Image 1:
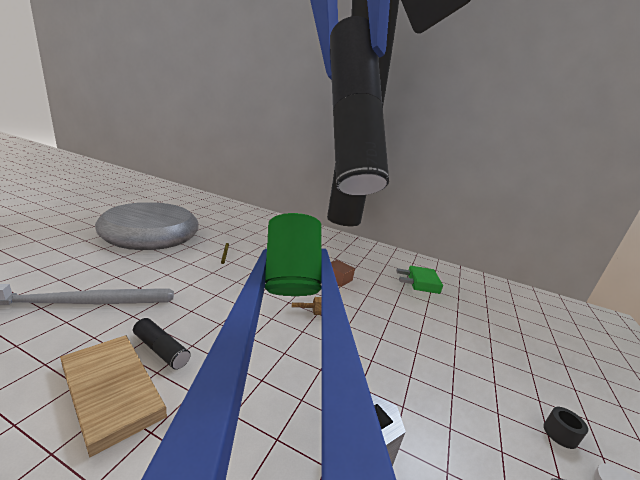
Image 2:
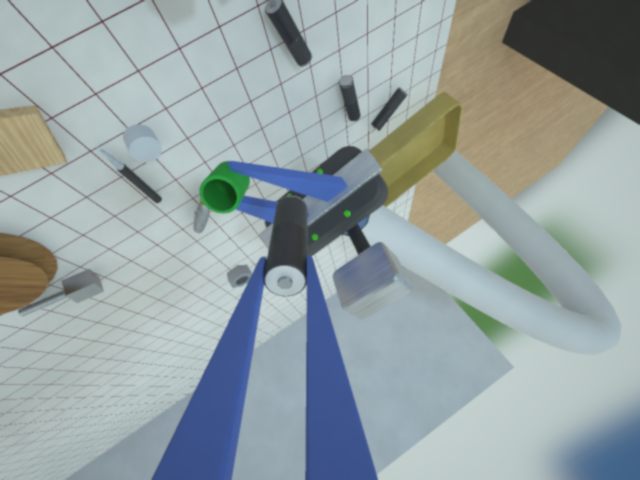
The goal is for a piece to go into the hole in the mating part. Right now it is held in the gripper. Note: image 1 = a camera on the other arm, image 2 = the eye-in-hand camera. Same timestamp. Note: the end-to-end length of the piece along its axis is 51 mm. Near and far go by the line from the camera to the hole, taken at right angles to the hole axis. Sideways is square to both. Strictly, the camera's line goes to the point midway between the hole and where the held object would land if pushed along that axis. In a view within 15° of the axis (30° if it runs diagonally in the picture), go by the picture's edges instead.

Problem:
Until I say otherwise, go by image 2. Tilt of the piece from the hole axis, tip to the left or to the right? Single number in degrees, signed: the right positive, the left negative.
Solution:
-3

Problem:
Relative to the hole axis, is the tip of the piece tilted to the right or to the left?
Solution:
Left

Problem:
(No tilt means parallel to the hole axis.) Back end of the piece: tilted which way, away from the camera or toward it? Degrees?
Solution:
Away from the camera, 3°

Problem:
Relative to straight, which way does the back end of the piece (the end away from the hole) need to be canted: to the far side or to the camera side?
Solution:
Camera side

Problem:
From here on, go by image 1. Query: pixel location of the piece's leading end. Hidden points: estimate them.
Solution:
(362, 185)

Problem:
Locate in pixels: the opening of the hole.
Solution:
(295, 223)

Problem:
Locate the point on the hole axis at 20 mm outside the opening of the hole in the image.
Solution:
(296, 173)

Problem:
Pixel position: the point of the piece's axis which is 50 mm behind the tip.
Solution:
(352, 37)

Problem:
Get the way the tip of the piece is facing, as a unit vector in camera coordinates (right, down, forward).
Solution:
[0.03, 0.97, -0.24]

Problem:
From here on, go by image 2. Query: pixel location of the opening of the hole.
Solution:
(219, 195)

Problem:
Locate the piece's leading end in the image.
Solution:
(291, 209)

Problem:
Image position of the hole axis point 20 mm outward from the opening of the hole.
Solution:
(206, 214)

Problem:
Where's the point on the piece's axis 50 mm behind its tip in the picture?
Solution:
(285, 281)

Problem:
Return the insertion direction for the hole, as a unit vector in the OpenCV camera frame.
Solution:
[-0.01, -0.52, 0.86]

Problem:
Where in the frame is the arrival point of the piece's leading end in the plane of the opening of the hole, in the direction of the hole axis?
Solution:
(291, 208)

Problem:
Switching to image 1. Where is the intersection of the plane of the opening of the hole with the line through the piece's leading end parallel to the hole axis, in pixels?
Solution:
(362, 187)

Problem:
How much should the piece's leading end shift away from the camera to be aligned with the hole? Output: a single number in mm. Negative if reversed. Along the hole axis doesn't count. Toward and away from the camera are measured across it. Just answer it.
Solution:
25

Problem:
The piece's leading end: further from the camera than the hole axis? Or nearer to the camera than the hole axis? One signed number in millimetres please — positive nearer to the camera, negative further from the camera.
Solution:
25

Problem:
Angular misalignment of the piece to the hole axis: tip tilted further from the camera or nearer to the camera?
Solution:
Further
